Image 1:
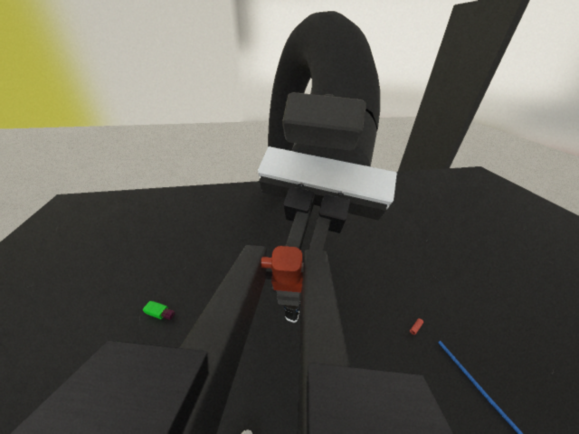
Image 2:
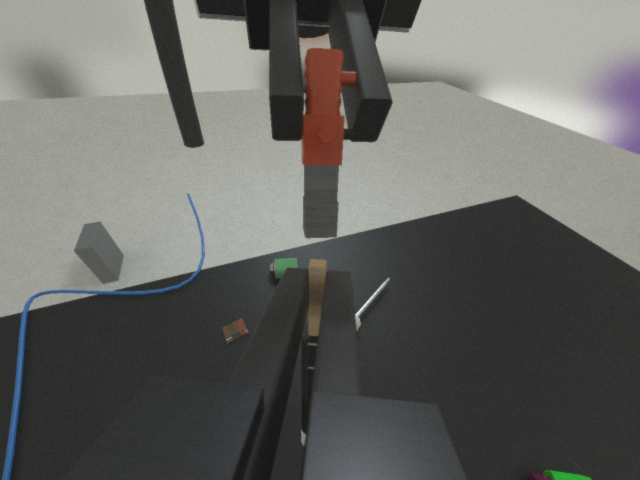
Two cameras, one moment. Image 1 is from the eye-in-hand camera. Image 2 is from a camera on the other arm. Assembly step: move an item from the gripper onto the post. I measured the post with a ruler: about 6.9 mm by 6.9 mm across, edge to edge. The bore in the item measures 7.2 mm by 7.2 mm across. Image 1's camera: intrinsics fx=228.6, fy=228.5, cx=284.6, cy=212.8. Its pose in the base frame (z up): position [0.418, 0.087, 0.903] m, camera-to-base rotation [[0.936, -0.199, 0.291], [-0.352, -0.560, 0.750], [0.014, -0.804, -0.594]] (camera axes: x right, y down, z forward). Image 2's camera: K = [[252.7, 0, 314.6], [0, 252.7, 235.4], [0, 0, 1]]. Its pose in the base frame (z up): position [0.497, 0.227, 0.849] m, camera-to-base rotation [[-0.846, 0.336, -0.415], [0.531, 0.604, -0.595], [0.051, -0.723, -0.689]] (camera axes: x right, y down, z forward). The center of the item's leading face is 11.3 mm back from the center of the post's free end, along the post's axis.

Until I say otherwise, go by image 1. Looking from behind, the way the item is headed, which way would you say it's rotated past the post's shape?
Counterclockwise.
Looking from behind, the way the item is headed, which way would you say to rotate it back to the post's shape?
Clockwise.
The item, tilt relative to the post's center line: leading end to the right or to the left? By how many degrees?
0 degrees
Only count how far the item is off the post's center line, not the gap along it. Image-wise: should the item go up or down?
Up
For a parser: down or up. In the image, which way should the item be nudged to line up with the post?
up
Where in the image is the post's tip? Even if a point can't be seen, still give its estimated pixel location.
(291, 289)
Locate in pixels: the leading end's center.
(289, 294)
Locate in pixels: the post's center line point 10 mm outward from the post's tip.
(291, 285)
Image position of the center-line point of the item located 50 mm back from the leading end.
(287, 268)
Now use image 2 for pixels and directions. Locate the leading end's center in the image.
(319, 232)
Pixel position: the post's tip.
(317, 263)
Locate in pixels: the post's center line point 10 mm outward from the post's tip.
(318, 240)
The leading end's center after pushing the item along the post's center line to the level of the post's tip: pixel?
(318, 256)
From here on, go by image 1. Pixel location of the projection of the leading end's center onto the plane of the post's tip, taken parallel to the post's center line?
(289, 298)
